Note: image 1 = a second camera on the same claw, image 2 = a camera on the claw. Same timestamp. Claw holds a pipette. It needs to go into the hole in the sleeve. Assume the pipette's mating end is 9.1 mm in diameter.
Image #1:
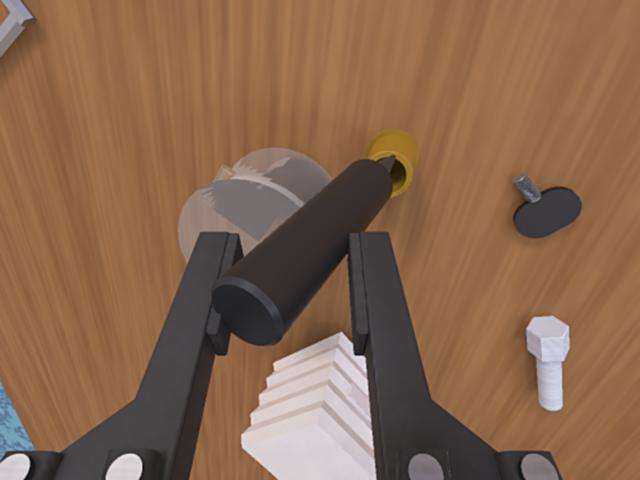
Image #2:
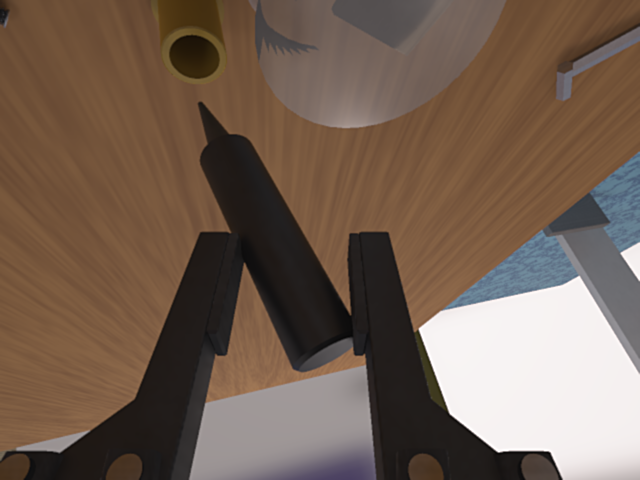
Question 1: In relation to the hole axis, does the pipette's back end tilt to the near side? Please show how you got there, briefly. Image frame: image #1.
Leading end at (393, 156)
50 mm back along its center line: (333, 220)
If it were straight, that would be at (379, 217)
The difference has a component of 15.1 px to the far side
At about 3.58 px/mm, that's 15.1 / 3.58 = 4.2 mm
Its back end leans asin(4.2 / 50) = 5° that way, so its leading end points to the near side
=> no
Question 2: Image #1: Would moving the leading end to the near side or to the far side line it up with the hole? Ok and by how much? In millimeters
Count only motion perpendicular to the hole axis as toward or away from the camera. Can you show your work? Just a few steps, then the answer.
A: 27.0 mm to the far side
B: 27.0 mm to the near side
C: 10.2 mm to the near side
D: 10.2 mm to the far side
Image #1: leading end at (393, 156), hole at (387, 175)
Image #2: leading end at (200, 103), hole at (195, 58)
Let g be the gap along the axis, d the offset away from image #1's camera, and s the offset to the right in image #1
s ≈ 0.6 mm
In image #1 it looks -6.8 mm out along the axis: 0.34 g + 0.94 d - 0.01 s = -6.8
In image #2 it looks 13.1 mm out along the axis: 0.57 g - 0.82 d + 0.04 s = 13.1
Solving: g = 8.2 mm, d = -10.2 mm
=> D
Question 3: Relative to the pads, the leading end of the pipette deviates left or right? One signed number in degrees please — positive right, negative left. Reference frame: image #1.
27
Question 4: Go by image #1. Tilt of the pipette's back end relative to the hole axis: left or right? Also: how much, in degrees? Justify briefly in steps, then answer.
Leading end at (393, 156)
50 mm back along its center line: (333, 220)
If it were straight, that would be at (379, 217)
The difference has a component of 44.7 px left
At about 4.02 px/mm, that's 44.7 / 4.02 = 11.1 mm
Its back end leans asin(11.1 / 50) = 13° that way, so its leading end points right
=> left, 13°
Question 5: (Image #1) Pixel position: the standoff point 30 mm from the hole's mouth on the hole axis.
(379, 207)
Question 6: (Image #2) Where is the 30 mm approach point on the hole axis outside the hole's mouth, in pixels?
(204, 129)
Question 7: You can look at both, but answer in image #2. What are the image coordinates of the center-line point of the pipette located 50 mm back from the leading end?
(259, 219)
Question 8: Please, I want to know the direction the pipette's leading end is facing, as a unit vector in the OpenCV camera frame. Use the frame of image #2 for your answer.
[-0.45, -0.76, 0.46]
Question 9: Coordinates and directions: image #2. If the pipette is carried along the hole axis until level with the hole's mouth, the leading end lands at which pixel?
(198, 86)
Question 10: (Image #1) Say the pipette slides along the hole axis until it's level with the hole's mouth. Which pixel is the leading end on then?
(394, 150)
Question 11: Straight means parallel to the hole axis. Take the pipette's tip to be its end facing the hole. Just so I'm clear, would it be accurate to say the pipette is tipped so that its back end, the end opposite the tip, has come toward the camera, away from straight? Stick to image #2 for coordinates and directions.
Yes
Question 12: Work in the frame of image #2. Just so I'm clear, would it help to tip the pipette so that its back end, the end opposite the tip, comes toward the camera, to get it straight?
No
